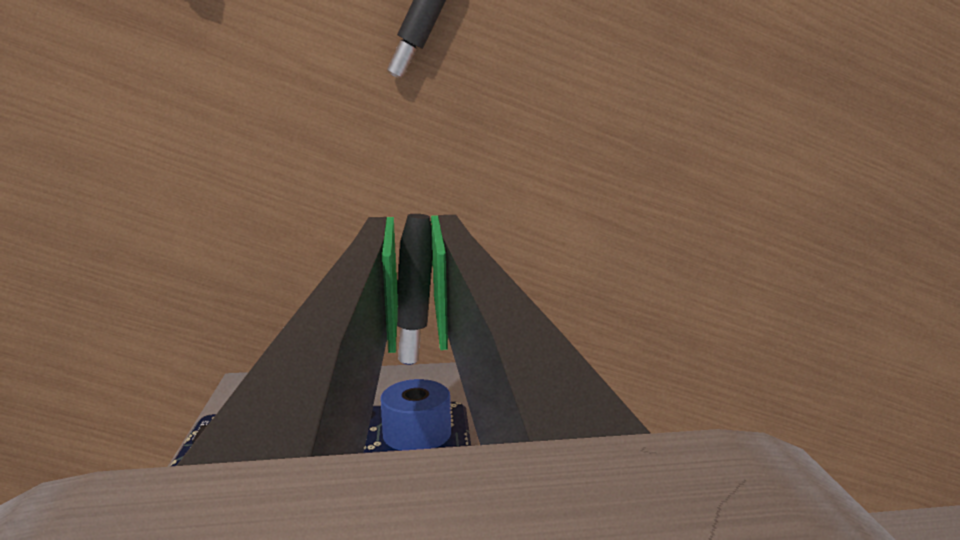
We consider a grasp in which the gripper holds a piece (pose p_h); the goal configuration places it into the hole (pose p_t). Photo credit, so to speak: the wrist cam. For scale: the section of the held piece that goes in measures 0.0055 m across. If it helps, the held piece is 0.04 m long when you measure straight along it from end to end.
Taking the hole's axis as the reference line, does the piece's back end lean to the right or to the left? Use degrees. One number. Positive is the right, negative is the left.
+6

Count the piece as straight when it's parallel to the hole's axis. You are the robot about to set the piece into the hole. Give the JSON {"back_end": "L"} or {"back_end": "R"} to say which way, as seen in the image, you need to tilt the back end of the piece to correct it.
{"back_end": "L"}

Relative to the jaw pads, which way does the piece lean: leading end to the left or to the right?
left

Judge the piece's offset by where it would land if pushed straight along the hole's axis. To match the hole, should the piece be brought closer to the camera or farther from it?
Farther

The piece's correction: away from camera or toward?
Away from the camera.

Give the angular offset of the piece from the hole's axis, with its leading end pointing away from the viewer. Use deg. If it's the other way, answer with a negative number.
0

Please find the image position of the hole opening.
[415, 394]

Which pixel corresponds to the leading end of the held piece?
[408, 361]

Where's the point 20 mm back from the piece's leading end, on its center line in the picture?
[413, 291]

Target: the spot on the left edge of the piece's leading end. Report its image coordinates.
[401, 361]

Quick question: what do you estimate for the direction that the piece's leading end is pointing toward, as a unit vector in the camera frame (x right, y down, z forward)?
[-0.10, 0.95, 0.29]

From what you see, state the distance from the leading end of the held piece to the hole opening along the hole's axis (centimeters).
1.10

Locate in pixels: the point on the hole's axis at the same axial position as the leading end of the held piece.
[413, 357]

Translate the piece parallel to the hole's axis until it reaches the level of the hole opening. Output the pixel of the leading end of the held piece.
[410, 398]
